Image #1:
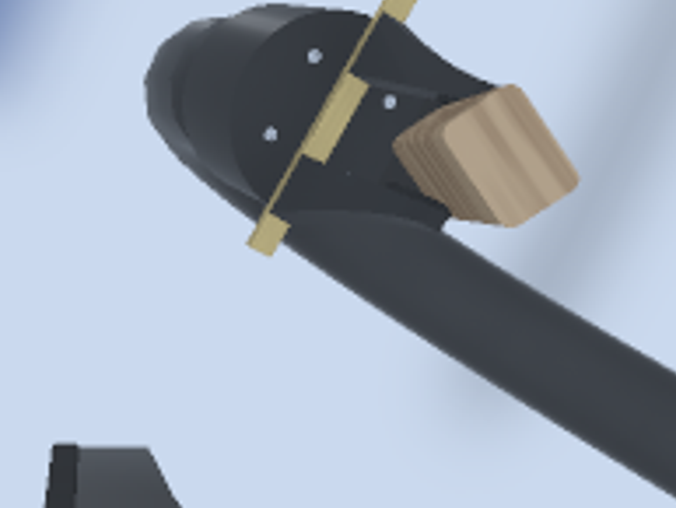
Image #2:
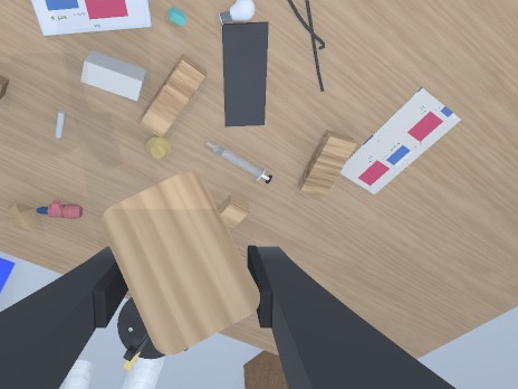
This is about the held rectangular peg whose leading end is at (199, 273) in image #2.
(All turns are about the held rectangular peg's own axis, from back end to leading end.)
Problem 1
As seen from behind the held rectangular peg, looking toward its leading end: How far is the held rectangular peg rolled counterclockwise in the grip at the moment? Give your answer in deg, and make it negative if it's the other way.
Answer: +26.8
